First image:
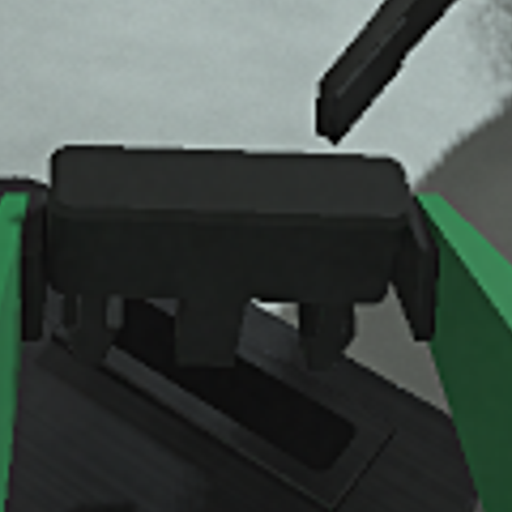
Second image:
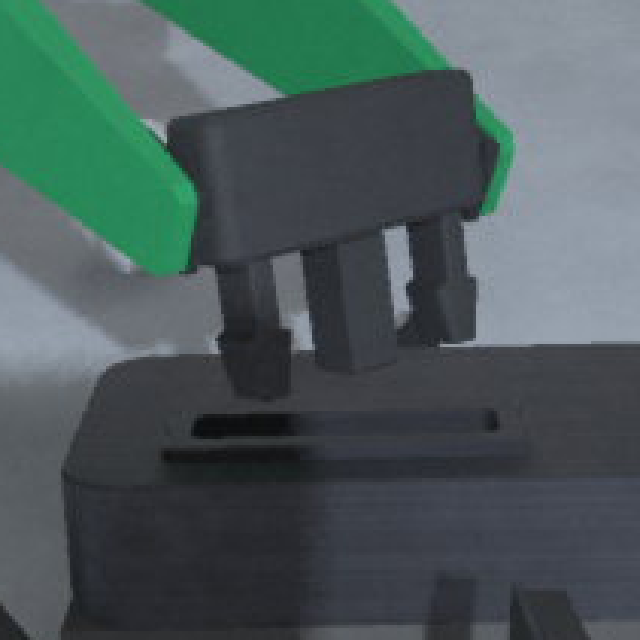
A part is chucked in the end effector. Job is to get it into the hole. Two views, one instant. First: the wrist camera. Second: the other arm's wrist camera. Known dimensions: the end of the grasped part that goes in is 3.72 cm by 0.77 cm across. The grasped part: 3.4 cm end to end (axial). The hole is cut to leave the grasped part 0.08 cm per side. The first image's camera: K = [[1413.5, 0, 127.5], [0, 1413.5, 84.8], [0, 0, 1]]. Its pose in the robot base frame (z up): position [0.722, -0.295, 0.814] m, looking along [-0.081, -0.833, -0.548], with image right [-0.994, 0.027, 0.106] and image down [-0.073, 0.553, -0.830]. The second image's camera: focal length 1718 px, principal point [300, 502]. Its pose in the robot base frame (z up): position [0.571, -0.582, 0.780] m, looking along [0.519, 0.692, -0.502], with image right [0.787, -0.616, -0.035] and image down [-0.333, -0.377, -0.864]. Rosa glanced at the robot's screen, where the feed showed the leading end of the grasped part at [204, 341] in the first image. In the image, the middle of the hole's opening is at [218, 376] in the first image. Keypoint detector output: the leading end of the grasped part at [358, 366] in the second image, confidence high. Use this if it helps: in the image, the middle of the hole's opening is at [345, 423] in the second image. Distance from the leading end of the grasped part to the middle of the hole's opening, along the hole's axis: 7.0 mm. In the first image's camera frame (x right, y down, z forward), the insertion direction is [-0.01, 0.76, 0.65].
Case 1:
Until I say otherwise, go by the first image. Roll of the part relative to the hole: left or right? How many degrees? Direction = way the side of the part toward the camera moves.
right, 38°
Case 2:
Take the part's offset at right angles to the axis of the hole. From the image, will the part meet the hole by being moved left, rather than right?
No
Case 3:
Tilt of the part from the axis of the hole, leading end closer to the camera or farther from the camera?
farther
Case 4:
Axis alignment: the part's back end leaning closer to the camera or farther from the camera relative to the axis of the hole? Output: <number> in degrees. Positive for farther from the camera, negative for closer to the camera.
-7
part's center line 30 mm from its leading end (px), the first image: [227, 201]
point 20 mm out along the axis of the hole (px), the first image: [227, 275]
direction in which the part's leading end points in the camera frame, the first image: [-0.05, 0.67, 0.74]
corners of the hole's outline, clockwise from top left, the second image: [195, 415], [495, 407], [501, 431], [189, 438]
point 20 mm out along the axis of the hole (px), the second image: [341, 267]
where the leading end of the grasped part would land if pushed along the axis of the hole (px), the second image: [359, 419]
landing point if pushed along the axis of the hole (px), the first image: [201, 375]
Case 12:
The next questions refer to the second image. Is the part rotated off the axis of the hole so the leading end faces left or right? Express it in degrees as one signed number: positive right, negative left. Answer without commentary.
6
